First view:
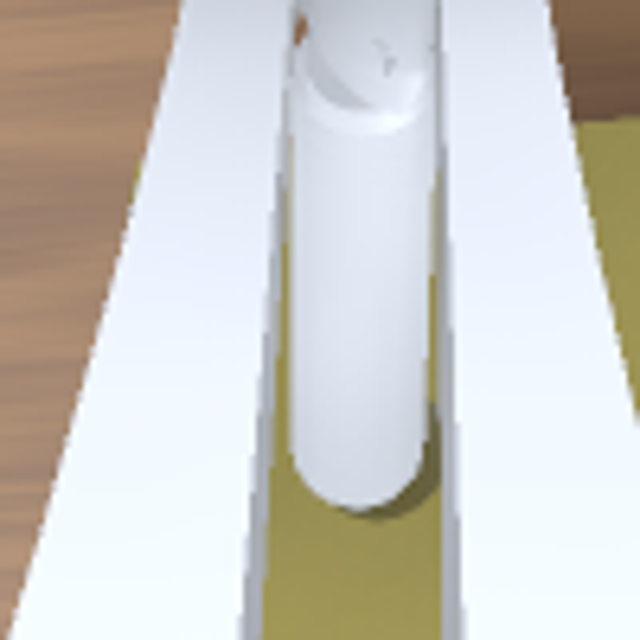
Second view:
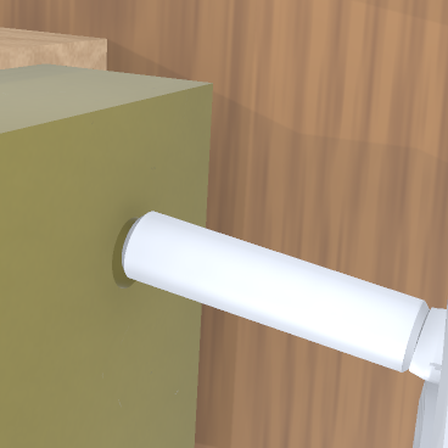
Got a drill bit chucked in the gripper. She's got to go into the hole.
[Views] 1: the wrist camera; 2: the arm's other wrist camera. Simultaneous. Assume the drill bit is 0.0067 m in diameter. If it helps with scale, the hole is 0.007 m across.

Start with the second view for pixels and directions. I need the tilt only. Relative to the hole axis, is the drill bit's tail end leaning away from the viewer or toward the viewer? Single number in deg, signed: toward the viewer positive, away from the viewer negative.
-3
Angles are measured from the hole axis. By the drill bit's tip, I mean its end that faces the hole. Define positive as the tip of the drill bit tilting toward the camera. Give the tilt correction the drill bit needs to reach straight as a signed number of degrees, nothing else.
-3
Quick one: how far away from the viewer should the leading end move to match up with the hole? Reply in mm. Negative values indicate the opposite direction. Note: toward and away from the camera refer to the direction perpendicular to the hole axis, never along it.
+0.6
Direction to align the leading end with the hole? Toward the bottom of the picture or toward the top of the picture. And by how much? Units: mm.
down, 1.1 mm
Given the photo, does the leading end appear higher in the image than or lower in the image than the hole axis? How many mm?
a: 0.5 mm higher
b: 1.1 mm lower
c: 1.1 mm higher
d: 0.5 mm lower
c
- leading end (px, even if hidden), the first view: (357, 448)
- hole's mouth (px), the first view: (383, 450)
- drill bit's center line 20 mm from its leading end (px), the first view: (362, 189)
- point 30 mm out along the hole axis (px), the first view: (285, 50)
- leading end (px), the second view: (136, 242)
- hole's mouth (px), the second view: (130, 252)
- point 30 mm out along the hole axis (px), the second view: (432, 301)
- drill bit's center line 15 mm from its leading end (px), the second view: (279, 290)
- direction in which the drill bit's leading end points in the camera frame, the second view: [-0.94, -0.28, 0.19]
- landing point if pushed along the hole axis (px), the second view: (129, 241)
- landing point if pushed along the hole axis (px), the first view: (359, 457)
